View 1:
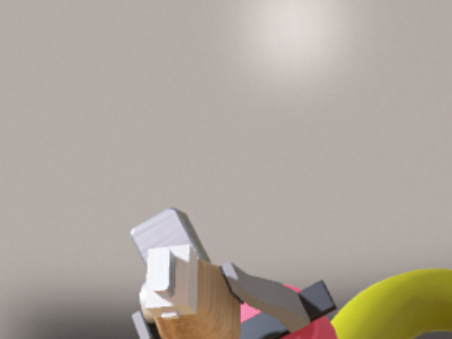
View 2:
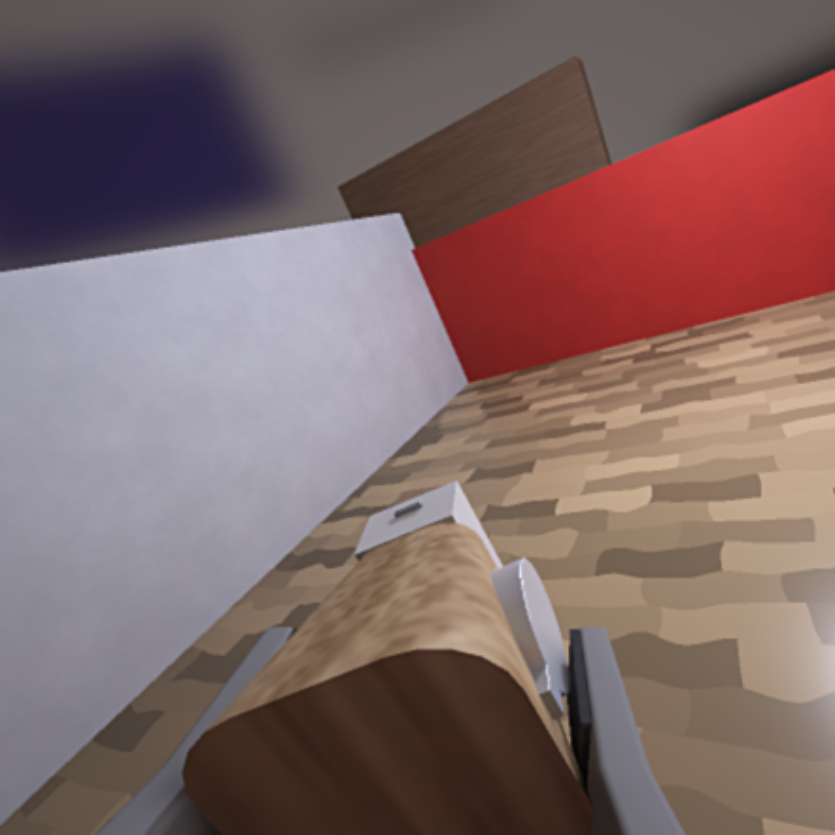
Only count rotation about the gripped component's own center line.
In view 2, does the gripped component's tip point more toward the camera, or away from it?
away
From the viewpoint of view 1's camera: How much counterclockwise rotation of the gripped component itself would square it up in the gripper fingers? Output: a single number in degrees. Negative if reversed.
23
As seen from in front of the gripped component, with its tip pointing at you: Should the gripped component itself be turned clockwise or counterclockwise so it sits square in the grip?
counterclockwise
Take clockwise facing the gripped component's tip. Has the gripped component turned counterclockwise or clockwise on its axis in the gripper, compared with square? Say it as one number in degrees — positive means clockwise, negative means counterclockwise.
23
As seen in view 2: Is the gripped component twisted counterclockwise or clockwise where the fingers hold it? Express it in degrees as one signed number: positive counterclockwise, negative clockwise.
23
